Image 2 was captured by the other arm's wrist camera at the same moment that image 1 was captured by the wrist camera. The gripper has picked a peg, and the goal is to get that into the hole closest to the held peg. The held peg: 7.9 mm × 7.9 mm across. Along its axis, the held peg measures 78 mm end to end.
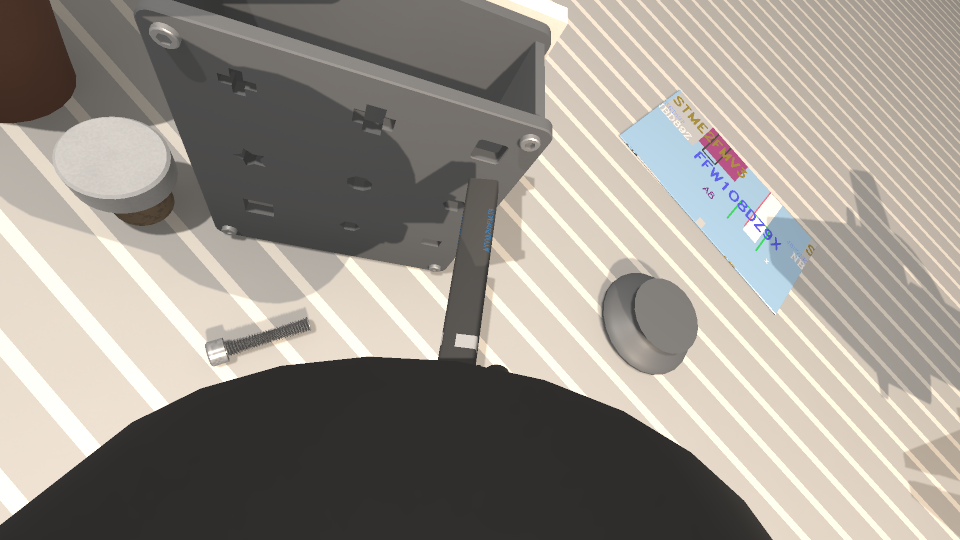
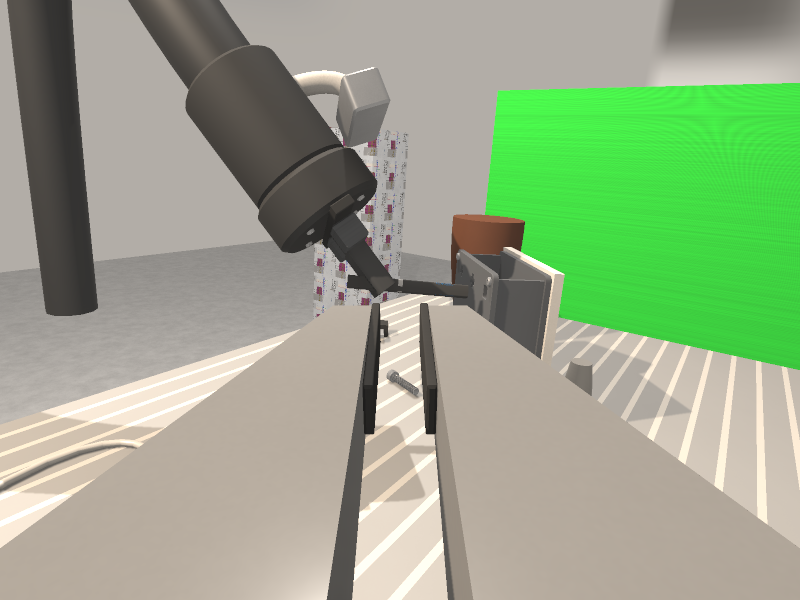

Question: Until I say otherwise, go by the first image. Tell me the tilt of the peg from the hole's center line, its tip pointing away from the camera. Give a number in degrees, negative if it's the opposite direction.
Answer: 3.8
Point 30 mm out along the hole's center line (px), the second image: (440, 290)
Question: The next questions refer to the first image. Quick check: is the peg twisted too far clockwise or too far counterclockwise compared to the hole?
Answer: counterclockwise
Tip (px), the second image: (467, 291)
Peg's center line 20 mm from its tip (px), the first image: (473, 252)
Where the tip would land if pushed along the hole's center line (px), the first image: (485, 152)
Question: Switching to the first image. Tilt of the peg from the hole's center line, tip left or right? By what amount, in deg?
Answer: 4.5° right
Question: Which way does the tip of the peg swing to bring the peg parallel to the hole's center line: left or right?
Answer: Left
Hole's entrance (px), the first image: (488, 152)
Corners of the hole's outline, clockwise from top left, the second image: (483, 284), (487, 287), (486, 299), (482, 296)
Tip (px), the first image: (483, 188)
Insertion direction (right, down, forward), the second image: [0.99, 0.03, 0.13]
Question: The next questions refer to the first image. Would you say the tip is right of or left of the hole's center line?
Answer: Left
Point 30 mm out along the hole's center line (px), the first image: (484, 249)
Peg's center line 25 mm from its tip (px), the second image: (429, 288)
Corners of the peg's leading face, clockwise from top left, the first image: (468, 177), (498, 180), (498, 198), (469, 195)
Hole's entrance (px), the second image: (484, 292)
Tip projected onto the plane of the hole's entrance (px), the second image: (484, 292)
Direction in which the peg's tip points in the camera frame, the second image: [0.99, 0.09, 0.05]
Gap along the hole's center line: 12 mm
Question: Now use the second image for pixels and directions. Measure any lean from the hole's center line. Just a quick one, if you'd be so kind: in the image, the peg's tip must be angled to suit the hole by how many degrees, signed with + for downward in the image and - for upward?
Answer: -3.4°
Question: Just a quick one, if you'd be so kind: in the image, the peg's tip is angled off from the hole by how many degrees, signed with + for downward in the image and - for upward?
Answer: +3.4°
